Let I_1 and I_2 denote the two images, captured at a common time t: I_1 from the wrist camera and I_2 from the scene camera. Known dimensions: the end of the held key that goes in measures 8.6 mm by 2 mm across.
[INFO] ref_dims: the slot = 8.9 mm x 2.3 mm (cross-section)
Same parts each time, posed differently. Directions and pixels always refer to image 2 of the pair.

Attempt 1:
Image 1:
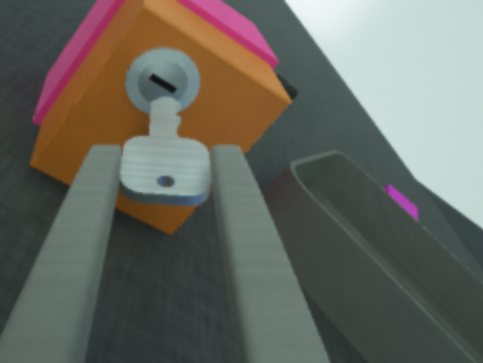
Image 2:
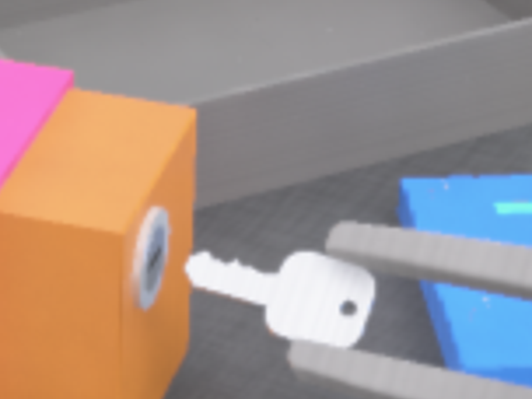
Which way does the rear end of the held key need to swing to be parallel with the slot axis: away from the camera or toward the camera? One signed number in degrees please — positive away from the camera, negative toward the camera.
-2.5
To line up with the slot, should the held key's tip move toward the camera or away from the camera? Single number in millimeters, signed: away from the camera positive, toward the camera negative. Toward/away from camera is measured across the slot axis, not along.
-2
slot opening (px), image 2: (154, 258)
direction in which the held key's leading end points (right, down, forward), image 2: [-0.94, -0.28, 0.21]
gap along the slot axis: 7 mm

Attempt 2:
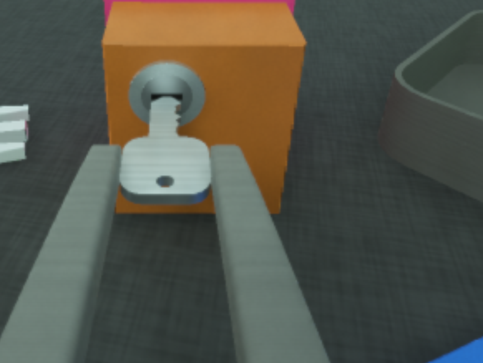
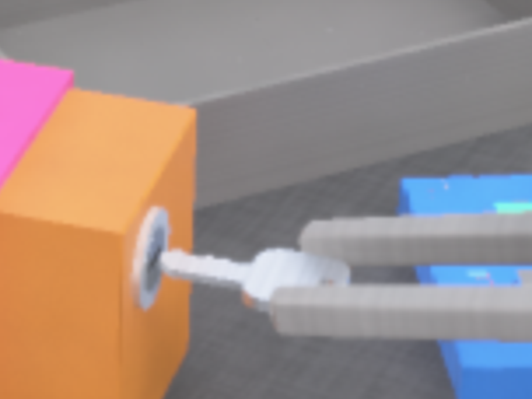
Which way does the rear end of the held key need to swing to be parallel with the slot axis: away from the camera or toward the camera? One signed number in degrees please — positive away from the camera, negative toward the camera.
0.0
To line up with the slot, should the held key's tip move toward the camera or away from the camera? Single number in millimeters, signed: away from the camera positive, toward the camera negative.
0
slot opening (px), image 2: (154, 258)
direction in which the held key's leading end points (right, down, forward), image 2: [-0.95, -0.18, 0.26]
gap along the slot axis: 2 mm

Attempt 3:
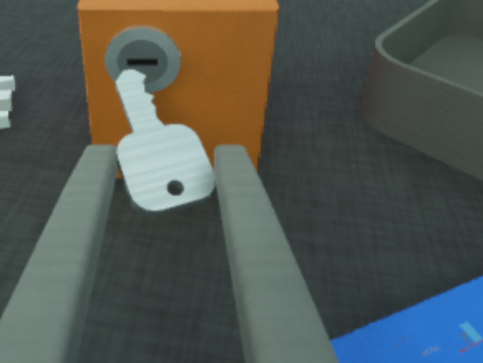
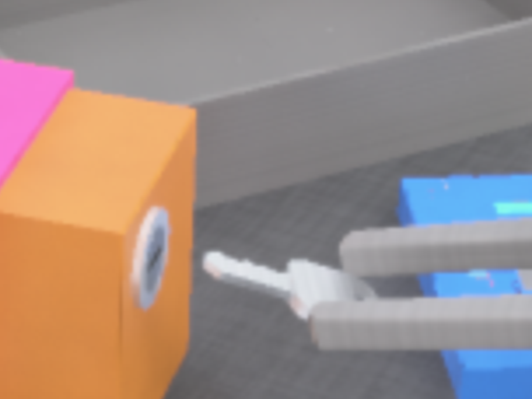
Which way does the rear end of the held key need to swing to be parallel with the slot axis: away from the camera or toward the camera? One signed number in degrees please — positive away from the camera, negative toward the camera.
-28.8
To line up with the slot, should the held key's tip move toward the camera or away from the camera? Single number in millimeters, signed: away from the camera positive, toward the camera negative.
5
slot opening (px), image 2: (154, 258)
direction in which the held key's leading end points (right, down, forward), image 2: [-0.93, -0.26, -0.24]
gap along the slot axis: 12 mm
